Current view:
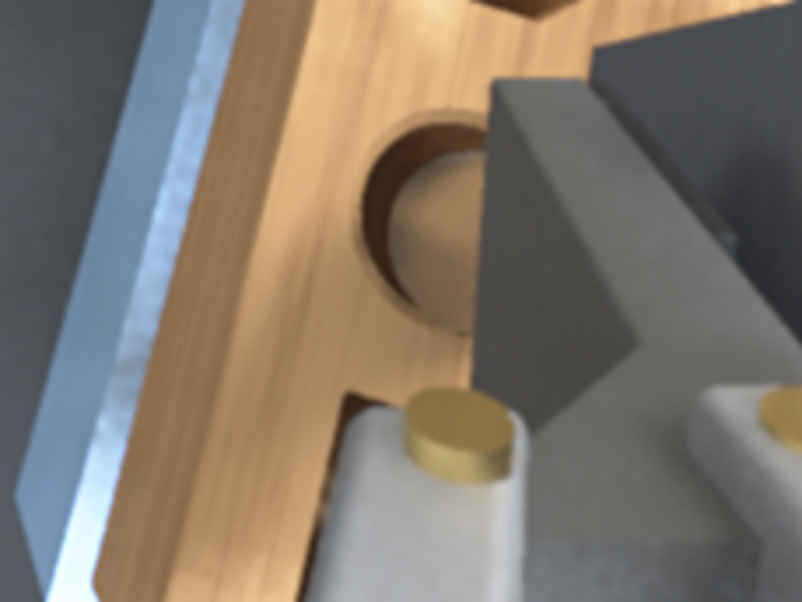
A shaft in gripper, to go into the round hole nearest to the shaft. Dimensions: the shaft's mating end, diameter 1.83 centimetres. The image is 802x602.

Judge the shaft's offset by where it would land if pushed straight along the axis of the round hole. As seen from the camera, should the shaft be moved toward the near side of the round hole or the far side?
near

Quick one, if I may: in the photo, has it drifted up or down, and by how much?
Down, 2.4 mm

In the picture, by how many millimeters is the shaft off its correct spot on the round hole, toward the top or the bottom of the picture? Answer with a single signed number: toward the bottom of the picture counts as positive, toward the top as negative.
+2.4 mm

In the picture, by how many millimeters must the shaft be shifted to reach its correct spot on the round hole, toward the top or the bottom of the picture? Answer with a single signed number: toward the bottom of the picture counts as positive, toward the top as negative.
-2.4 mm

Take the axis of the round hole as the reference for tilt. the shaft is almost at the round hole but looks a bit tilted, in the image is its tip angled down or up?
its tip is angled up.
